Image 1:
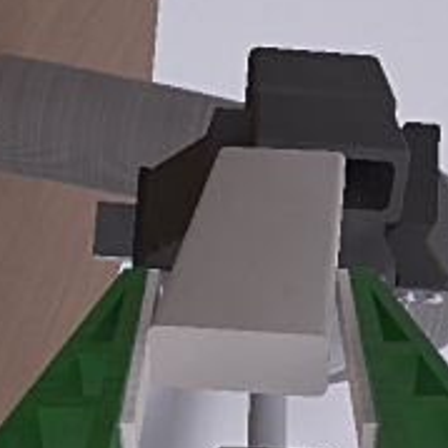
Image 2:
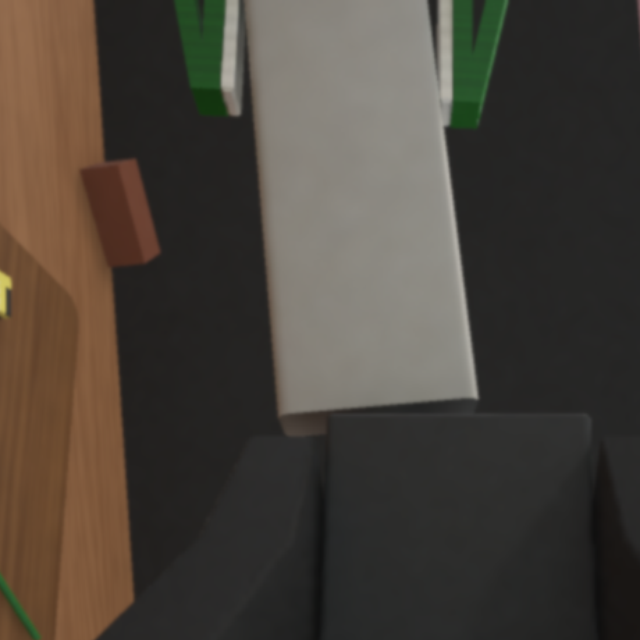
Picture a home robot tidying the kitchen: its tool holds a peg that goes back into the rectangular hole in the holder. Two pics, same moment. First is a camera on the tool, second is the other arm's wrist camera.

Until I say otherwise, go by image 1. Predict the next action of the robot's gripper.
Swing the peg's tail end 6.7° to the right, pivoting on its tip. Roll it 4.5° clockwise, as seen from its tail end. Move the peg 9.5 mm to the right and 4.7 mm away from the viewer. Then push it straight in.
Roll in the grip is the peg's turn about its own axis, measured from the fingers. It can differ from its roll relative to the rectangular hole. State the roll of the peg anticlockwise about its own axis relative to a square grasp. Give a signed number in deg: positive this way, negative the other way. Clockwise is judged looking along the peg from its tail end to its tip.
0.0
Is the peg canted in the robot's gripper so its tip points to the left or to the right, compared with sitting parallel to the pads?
right
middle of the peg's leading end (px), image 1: (280, 173)
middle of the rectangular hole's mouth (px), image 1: (329, 182)
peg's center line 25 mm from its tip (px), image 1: (268, 227)
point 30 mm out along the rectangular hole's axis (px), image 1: (341, 248)
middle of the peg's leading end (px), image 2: (379, 417)
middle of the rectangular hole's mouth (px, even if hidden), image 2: (458, 432)
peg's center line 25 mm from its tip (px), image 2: (361, 242)
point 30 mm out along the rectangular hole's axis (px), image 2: (458, 217)
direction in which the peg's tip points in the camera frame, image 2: [0.12, 0.98, -0.19]
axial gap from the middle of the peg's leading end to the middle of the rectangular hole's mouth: 2.7 mm
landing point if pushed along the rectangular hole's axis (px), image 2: (379, 437)
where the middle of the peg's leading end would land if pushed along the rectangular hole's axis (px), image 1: (280, 168)
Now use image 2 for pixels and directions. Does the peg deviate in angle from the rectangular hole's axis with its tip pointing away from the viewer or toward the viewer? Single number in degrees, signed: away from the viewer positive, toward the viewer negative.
0.3
